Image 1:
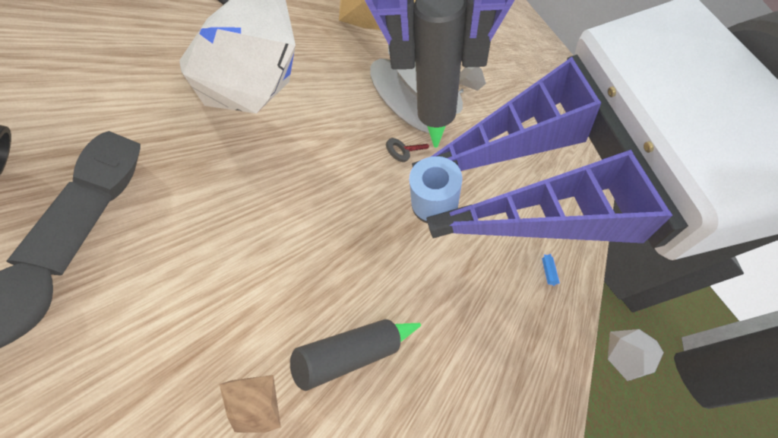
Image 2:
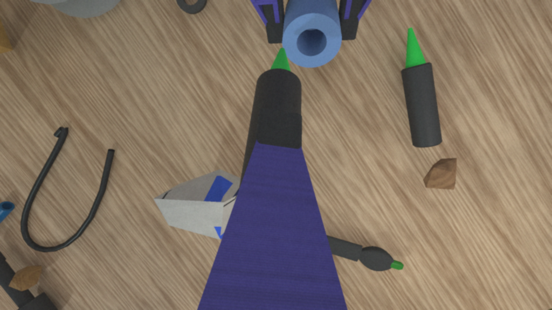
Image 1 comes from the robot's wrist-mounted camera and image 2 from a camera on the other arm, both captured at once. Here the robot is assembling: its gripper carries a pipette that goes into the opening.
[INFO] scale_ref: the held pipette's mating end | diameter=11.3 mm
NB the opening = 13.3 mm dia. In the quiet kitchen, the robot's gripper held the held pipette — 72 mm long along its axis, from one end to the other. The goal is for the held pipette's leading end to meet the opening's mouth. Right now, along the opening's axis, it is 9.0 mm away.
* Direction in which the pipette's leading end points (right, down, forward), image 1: [0.09, 0.46, 0.89]

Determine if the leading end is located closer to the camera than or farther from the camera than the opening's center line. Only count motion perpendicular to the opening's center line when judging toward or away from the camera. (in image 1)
Farther

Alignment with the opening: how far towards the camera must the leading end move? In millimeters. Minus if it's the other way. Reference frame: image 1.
12.7
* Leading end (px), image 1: [435, 145]
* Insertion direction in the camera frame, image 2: [0.06, -0.82, 0.57]
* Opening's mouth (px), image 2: [311, 43]
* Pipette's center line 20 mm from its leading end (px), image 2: [279, 81]
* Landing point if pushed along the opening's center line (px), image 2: [283, 37]
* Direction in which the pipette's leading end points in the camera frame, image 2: [0.06, -0.82, 0.57]
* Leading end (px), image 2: [282, 50]
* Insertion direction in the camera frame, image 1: [0.09, 0.46, 0.88]
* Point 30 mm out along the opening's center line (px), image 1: [436, 139]
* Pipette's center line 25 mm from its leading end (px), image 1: [436, 109]
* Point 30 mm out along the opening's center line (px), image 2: [312, 88]
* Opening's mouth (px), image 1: [435, 177]
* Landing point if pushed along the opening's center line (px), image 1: [435, 156]
